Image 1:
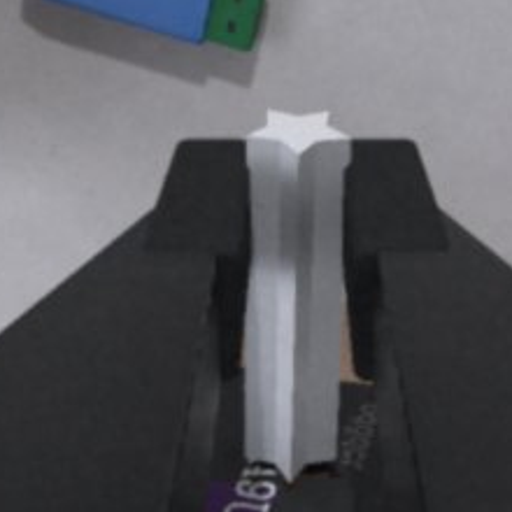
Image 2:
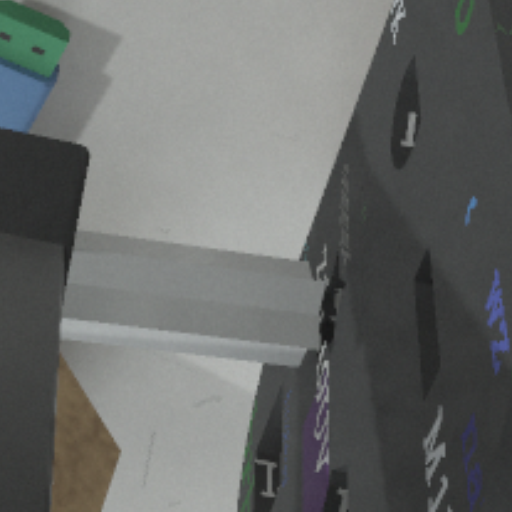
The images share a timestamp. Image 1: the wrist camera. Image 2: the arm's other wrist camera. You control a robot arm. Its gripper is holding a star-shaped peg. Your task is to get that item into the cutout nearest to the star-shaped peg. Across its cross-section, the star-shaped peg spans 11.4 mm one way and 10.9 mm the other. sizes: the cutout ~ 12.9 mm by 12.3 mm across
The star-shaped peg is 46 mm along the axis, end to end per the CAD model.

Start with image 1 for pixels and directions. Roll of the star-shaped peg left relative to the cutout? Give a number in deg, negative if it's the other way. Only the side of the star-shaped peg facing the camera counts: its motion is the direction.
-14

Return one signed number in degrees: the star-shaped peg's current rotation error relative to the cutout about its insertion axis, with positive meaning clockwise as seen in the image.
-14

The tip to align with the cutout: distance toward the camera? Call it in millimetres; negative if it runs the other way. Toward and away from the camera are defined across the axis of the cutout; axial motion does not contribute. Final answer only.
-0.5

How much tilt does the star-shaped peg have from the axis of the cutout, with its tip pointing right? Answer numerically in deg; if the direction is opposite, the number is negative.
-1

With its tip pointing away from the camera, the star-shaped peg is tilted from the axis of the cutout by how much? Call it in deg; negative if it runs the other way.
9

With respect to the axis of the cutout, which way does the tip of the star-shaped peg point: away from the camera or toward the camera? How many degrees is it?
away, 9°

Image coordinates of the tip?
[290, 447]

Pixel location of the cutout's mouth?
[299, 461]

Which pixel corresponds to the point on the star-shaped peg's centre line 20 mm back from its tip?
[293, 319]

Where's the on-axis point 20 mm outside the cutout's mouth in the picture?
[300, 320]

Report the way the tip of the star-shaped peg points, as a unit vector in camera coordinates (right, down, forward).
[-0.02, 0.92, 0.39]

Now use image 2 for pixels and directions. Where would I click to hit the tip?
[308, 314]

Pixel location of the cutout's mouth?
[330, 307]

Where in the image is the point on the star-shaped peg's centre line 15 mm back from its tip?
[181, 297]

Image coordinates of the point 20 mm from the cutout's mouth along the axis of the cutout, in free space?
[159, 270]

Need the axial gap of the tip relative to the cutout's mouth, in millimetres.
2.3 mm

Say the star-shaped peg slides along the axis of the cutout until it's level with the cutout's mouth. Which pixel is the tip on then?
[328, 318]

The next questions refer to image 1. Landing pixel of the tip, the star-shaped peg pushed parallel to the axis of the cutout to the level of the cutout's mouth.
[290, 463]

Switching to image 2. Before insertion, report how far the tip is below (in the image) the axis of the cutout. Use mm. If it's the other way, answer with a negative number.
1.2

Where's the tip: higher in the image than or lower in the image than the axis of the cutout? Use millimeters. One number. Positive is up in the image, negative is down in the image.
-1.2

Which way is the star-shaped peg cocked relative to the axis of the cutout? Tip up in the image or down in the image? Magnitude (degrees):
up, 4°
